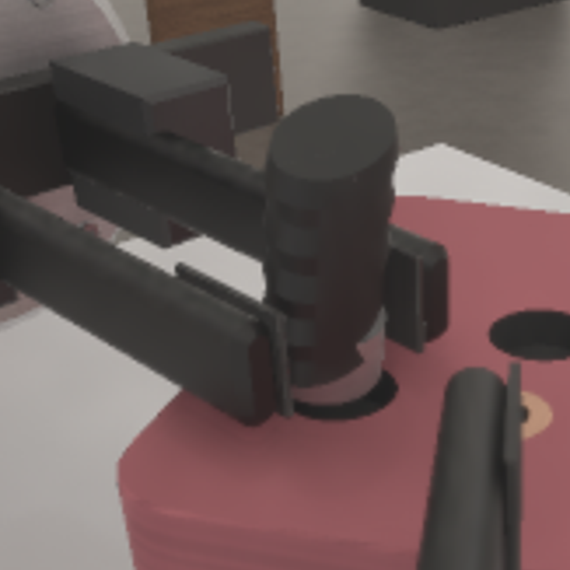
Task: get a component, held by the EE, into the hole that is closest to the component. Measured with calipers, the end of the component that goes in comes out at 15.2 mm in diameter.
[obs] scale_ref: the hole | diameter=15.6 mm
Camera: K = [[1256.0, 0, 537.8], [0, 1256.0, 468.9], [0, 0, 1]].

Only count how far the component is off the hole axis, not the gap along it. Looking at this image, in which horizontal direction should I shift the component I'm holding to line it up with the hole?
To the right.
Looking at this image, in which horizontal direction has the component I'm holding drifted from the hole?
To the left.
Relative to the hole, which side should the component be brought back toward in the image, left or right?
Right
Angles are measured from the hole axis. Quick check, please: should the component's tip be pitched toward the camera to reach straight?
Yes
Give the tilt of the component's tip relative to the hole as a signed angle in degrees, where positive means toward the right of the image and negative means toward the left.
-6°
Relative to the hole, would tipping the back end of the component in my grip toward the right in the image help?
No
